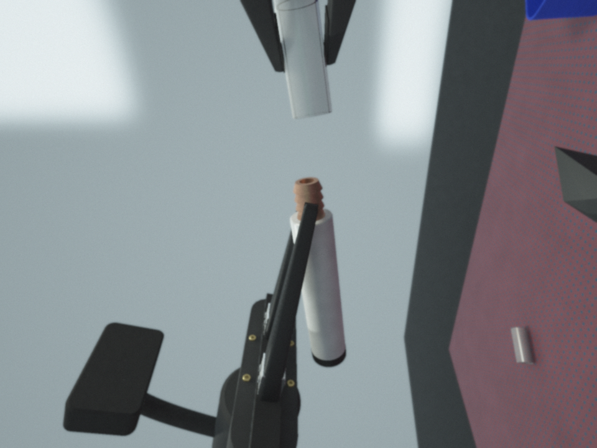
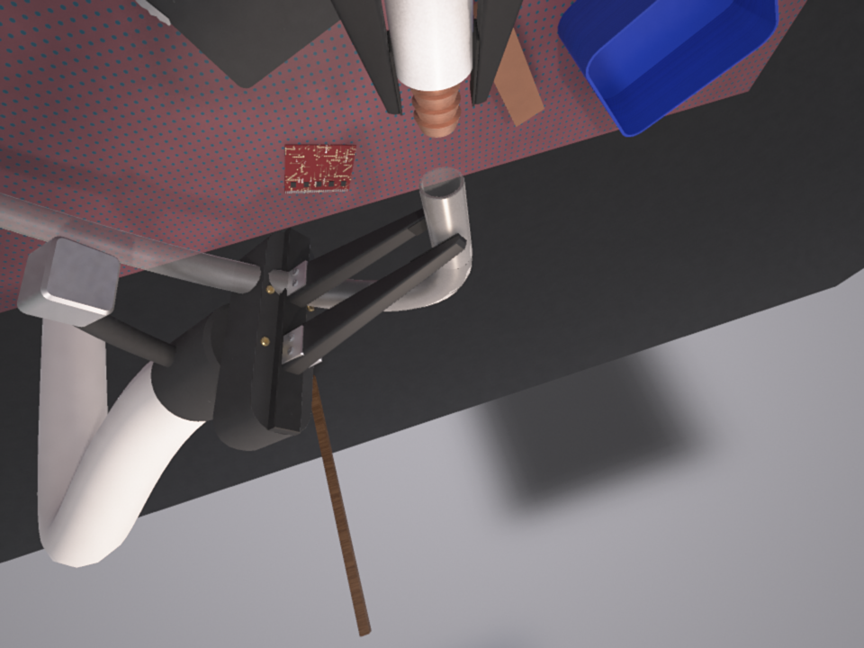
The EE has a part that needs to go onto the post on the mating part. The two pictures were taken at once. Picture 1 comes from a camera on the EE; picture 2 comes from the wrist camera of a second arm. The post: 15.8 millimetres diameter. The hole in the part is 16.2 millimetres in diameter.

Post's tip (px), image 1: [306, 181]
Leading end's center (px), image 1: [312, 115]
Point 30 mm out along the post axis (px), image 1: [298, 121]
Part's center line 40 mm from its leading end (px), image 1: [298, 18]
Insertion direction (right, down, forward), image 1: [0.13, 0.89, 0.43]
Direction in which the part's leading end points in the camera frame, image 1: [0.17, 0.91, 0.37]
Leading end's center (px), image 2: [441, 182]
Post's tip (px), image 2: [438, 125]
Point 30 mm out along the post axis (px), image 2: [443, 190]
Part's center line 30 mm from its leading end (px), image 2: [449, 232]
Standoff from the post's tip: 32.1 mm
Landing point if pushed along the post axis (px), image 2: [435, 112]
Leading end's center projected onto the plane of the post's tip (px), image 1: [319, 179]

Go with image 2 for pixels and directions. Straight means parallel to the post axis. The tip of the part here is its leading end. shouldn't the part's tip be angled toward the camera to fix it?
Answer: yes

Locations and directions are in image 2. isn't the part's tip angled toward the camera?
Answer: no

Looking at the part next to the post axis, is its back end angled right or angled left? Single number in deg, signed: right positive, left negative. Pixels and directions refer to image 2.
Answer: 3.8

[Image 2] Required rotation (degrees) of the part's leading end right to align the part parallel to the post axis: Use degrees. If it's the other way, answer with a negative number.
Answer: 3.8

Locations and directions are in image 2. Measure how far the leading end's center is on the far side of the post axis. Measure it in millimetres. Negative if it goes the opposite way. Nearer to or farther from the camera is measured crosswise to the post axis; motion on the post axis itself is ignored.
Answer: 6.9

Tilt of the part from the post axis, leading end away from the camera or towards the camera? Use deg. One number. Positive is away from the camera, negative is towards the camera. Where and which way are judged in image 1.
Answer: -3.7

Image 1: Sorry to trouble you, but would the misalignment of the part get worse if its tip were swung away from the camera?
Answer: No
